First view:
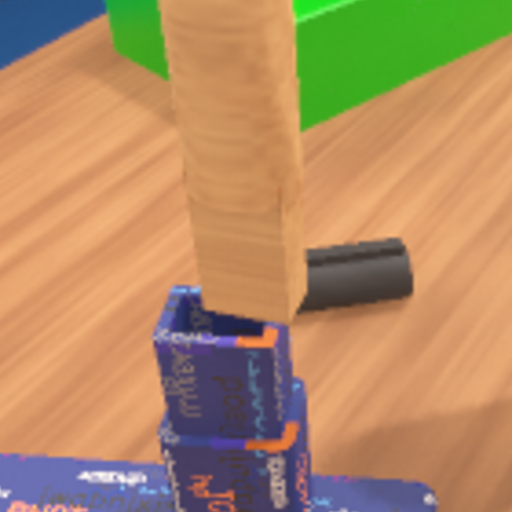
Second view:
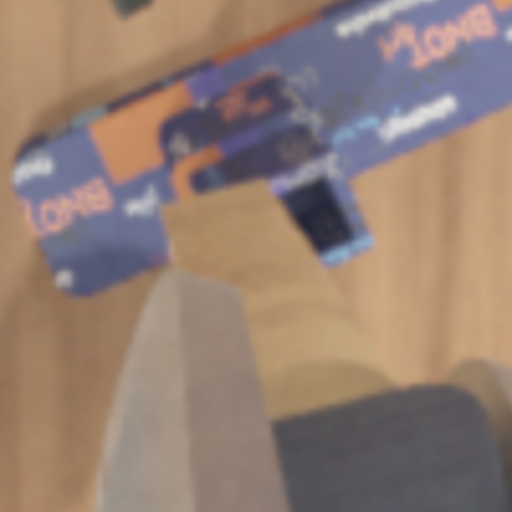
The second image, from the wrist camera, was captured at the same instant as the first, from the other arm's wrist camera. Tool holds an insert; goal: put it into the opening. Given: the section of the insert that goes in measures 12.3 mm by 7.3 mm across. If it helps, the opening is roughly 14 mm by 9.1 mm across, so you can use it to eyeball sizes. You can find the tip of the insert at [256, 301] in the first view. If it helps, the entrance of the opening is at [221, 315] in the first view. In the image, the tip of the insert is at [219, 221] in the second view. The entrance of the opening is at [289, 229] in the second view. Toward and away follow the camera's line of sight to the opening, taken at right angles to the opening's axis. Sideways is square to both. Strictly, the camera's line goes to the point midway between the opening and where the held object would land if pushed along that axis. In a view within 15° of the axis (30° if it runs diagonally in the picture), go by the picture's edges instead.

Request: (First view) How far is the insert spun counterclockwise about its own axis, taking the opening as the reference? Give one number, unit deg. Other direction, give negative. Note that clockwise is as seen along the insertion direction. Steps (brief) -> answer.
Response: Across its tip, its midline runs from [216, 294] to [297, 309]
Matched to the opening, that would run from [214, 299] to [299, 304]
So it's rolled about 10° clockwise
Answer: -10
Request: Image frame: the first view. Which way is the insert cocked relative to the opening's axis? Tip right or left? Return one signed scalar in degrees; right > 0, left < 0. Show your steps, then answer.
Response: Tip at [256, 301]
30 mm back along its center line: [236, 103]
If it were straight, that would be at [236, 103]
The difference has a component of 0.0 px right
At about 8.66 px/mm, that's 0.0 / 8.66 = 0.0 mm
Its rear end leans asin(0.0 / 30) = 0° that way
Answer: 0
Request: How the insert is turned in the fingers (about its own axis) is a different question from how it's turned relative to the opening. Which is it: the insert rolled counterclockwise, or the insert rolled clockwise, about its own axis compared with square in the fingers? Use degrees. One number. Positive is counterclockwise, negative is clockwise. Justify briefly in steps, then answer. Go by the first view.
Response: Across its tip, its midline runs from [216, 294] to [297, 309]
Square in the fingers, that would run from [230, 282] to [283, 321]
So it's rolled about 31° counterclockwise
Answer: 31
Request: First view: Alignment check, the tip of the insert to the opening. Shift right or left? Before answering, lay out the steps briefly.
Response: Tip at [256, 301], opening at [221, 315]
Gap along the axis ≈ 9.2 mm
Pushed straight in, it lands at [261, 351]
Its miss has a component of 35.8 px right
Scale that way ≈ 6.95 px/mm
Offset = 35.8 / 6.95 = 5.2 mm
Answer: Left
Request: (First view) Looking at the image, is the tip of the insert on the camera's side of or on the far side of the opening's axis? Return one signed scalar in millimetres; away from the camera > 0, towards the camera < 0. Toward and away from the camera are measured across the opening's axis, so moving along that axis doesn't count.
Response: -8.9
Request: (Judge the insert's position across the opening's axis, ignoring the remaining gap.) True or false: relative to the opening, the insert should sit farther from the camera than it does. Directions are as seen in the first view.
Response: True
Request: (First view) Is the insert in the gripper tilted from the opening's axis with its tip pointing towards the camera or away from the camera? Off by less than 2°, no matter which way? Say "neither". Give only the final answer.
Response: neither
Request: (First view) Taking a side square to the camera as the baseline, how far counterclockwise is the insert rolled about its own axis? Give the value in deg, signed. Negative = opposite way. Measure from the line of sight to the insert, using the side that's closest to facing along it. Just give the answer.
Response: -24
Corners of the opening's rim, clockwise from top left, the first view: [181, 293], [273, 299], [262, 338], [167, 332]
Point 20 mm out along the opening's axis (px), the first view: [206, 202]
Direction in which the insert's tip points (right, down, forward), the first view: [-0.02, 0.75, 0.66]
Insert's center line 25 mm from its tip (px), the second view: [249, 288]
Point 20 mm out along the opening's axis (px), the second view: [319, 279]
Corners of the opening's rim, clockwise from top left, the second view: [221, 220], [327, 172], [356, 239], [251, 287]
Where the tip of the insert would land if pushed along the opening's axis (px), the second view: [210, 201]
